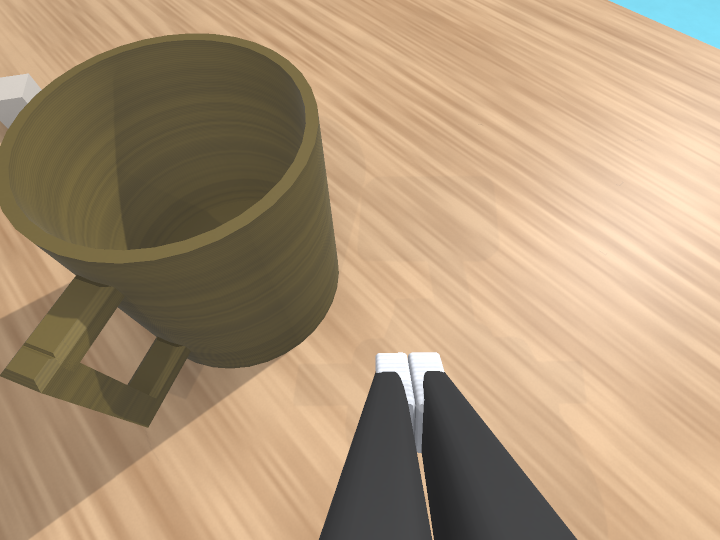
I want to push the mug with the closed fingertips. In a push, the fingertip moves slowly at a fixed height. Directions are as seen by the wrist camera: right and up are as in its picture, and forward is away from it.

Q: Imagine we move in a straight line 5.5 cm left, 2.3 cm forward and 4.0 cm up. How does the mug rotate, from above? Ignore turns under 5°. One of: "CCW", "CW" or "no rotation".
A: no rotation
